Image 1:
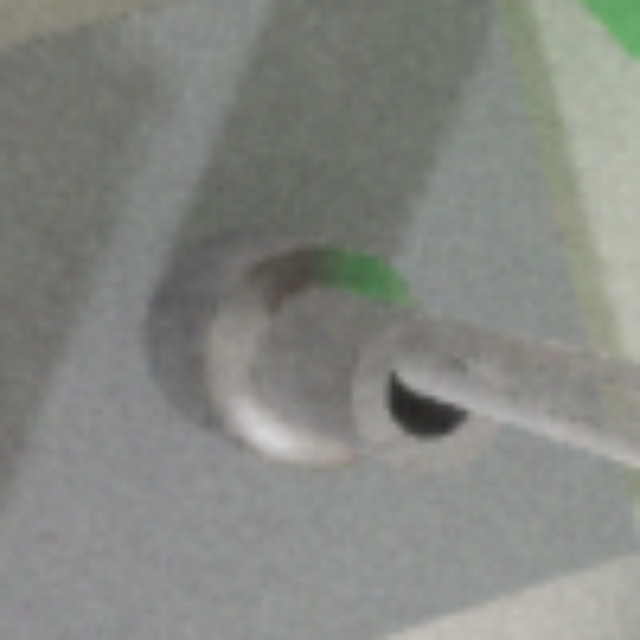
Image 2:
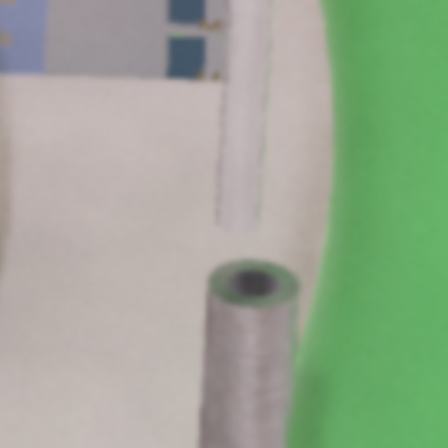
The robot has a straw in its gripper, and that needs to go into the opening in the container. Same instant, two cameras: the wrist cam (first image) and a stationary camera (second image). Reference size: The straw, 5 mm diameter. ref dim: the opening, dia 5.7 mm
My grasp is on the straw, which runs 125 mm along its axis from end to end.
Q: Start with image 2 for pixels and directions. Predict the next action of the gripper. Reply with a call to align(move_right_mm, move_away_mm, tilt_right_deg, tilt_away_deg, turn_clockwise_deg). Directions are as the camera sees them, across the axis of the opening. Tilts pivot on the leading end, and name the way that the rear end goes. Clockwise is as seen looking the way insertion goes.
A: align(2.1, -2.4, 0, 0, 0)

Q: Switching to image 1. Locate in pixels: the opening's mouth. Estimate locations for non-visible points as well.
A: (430, 394)

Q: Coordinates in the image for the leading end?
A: (431, 354)

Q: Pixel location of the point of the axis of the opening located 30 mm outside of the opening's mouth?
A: (560, 437)

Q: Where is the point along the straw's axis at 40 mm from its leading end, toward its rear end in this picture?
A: (622, 408)

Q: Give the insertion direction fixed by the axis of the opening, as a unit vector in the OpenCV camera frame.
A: [-0.32, 0.00, 0.95]

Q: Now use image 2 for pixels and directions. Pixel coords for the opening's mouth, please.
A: (253, 283)

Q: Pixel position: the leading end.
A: (237, 222)

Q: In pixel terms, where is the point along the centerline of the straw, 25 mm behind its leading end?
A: (250, 12)

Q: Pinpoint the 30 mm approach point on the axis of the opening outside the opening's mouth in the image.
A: (269, 31)

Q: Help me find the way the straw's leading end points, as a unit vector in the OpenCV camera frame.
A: [-0.05, 0.95, 0.32]

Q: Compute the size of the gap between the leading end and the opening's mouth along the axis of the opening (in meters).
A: 0.006 m

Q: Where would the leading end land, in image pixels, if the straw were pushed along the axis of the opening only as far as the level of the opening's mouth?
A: (234, 270)

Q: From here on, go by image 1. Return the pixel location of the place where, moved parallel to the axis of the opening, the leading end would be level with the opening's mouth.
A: (409, 348)

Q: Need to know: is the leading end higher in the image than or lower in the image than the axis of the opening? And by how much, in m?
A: Higher, 0.003 m
